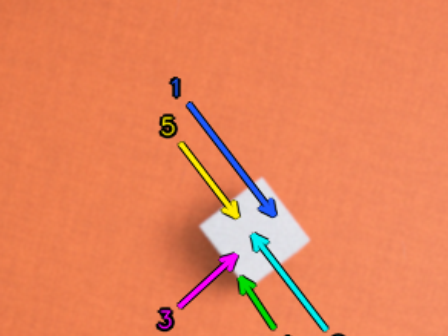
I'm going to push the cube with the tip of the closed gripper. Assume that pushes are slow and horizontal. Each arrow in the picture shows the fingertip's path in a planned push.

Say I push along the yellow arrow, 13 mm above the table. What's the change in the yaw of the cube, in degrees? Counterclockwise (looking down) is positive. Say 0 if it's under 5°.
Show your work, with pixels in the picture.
The push goes from (181, 144) to (236, 215).
In the picture, it goes mostly down.
The center of mass is at (254, 237).
The push's line passes through the center of mass.
Pushing down, through the center of mass, slides it with almost no turn.
Answer: 0
